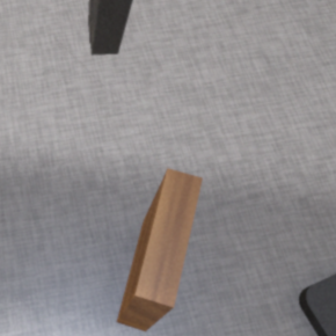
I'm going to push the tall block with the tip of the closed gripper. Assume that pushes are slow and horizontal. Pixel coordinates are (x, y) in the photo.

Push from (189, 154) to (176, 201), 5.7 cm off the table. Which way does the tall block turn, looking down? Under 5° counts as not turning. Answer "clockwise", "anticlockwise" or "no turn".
no turn
